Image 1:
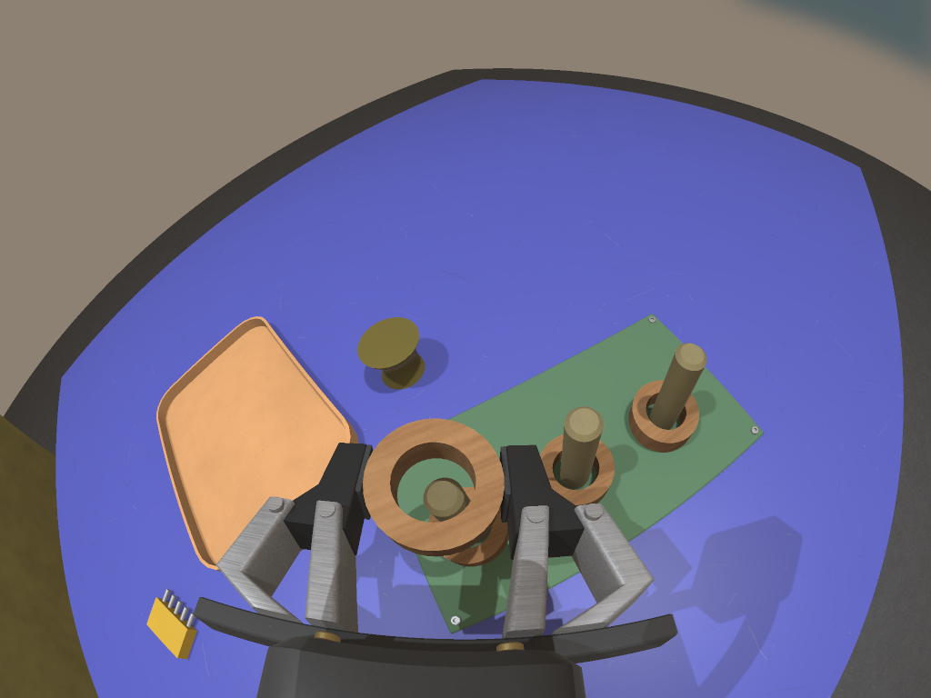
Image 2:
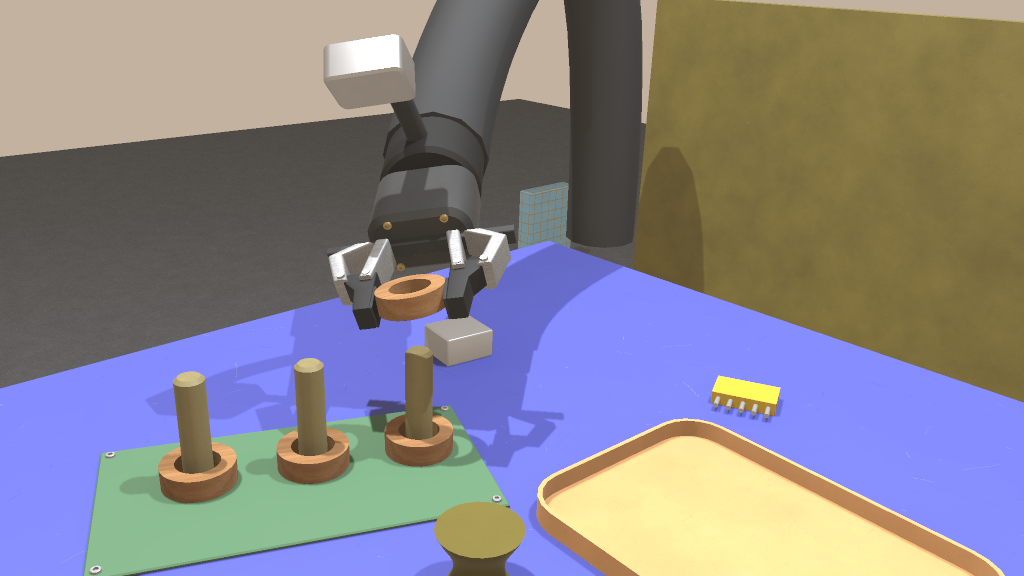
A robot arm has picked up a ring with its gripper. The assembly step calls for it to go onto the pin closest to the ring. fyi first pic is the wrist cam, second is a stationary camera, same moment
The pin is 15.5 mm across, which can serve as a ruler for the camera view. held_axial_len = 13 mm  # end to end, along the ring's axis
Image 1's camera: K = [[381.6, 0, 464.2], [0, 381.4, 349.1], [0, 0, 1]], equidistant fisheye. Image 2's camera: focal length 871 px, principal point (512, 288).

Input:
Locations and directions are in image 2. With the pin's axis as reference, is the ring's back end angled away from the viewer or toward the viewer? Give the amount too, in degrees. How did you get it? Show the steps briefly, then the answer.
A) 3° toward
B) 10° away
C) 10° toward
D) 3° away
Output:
Bottom at (414, 307)
10 mm back along its center line: (410, 290)
If it were straight, that would be at (414, 290)
The difference has a component of 0.3 px away from the viewer
At about 0.66 px/mm, that's 0.3 / 0.66 = 0.5 mm
Its back end leans asin(0.5 / 10) = 3° that way, so its bottom points toward the viewer
=> D

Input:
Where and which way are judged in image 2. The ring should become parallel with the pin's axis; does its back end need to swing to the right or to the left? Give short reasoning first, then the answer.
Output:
Bottom at (414, 307)
10 mm back along its center line: (410, 290)
If it were straight, that would be at (414, 290)
The difference has a component of 3.4 px to the left
At about 1.84 px/mm, that's 3.4 / 1.84 = 1.8 mm
Its back end leans asin(1.8 / 10) = 10° that way, so its bottom points to the right
=> right

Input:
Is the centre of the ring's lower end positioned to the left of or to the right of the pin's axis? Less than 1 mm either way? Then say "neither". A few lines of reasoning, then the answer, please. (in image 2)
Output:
Bottom at (414, 307), pin at (418, 350)
Gap along the axis ≈ 22.5 mm
Pushed straight on, it lands at (414, 344)
Its miss has a component of 4.6 px to the left
Scale that way ≈ 1.81 px/mm
Offset = 4.6 / 1.81 = 2.5 mm
=> left

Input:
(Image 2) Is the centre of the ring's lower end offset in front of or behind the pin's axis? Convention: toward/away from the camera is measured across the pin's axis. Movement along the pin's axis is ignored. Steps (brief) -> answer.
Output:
Image 2: bottom at (414, 307), pin at (418, 350)
Image 1: bottom at (435, 493), pin at (442, 495)
Let g be the gap along the axis, d the offset away from image 2's camera, and s the offset to the right in image 2
s ≈ -2.6 mm
In image 2 it looks 23.4 mm out along the axis: 0.91 g + 0.42 d = 23.4
In image 1 it looks 1.6 mm out along the axis: 0.38 g - 0.81 d + 0.45 s = 1.6
Solving: g = 22.4 mm, d = 7.1 mm
=> behind
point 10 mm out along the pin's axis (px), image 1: (435, 487)
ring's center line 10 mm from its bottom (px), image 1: (433, 483)
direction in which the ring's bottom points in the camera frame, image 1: [0.00, 0.62, 0.79]
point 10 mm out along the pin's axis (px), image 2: (418, 333)
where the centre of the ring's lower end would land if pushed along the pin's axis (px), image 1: (452, 511)

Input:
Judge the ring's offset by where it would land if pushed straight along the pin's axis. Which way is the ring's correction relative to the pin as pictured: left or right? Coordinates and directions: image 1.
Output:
Left

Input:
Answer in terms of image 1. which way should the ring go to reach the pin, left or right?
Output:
left
